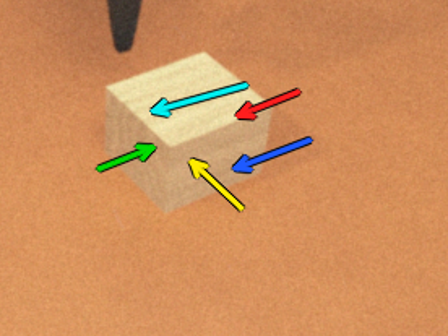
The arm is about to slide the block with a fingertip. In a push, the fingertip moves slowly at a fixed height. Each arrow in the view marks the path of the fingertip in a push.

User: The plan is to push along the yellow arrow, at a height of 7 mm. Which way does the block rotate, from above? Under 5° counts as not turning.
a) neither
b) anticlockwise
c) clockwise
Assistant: a
